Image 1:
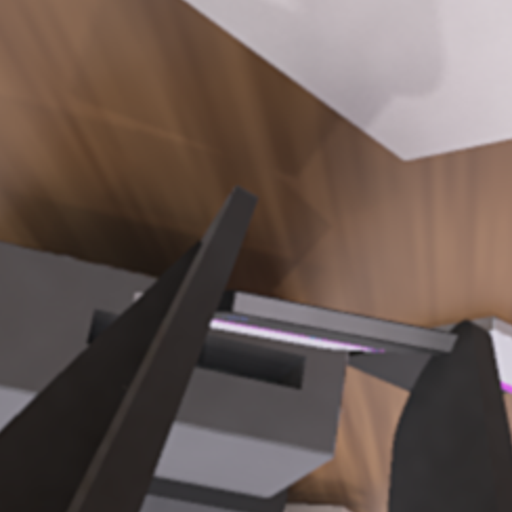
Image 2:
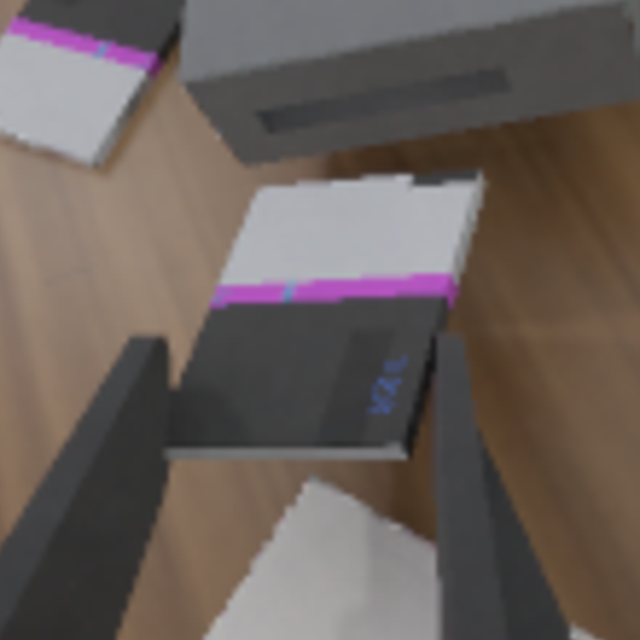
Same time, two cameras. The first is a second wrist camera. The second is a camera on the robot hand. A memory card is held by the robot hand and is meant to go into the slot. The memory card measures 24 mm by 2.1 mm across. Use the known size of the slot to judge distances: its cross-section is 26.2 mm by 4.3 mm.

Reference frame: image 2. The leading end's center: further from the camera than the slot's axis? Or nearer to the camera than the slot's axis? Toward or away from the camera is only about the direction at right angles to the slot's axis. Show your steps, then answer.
Image 2: leading end at (369, 184), slot at (382, 101)
Image 1: leading end at (233, 321), slot at (199, 350)
Let g be the gap along the axis, d the offset away from image 2's camera, and s the offset to the right in image 2
s ≈ -1.2 mm
In image 2 it looks 8.3 mm out along the axis: 0.82 g + 0.58 d = 8.3
In image 1 it looks 4.9 mm out along the axis: 0.33 g + 0.93 d - 0.18 s = 4.9
Solving: g = 8.8 mm, d = 1.9 mm
Answer: Further

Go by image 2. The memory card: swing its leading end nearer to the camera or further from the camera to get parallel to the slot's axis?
Nearer

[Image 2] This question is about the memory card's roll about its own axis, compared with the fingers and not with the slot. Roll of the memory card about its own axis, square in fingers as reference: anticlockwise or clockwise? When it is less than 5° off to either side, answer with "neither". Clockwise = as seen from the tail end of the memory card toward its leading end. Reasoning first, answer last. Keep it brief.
Across its leading end, its midline runs from (263, 193) to (482, 175)
Square in the fingers, that would run from (253, 164) to (488, 205)
So it's rolled about 20° anticlockwise
Answer: Anticlockwise

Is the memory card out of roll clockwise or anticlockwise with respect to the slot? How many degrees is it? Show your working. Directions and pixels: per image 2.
Across its leading end, its midline runs from (263, 193) to (482, 175)
Matched to the slot, that would run from (260, 188) to (485, 181)
So it's rolled about 4° anticlockwise
Answer: Anticlockwise, 4°

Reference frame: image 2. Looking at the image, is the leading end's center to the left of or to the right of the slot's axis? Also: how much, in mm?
Left, 1.2 mm
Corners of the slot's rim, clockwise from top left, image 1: (94, 308), (306, 356), (301, 390), (86, 343)
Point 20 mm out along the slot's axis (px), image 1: (241, 302)
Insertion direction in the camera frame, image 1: [-0.36, 0.41, 0.84]
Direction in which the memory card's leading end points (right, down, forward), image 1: [-0.47, 0.13, 0.87]
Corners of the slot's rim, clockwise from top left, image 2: (253, 111), (502, 66), (512, 91), (269, 134)
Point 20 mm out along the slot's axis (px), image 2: (380, 275)
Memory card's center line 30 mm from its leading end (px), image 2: (283, 433)
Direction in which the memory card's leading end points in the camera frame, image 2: [0.23, -0.71, 0.67]
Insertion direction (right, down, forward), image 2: [0.00, -0.84, 0.54]
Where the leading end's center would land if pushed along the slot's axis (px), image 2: (370, 112)
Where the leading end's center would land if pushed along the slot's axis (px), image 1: (215, 341)
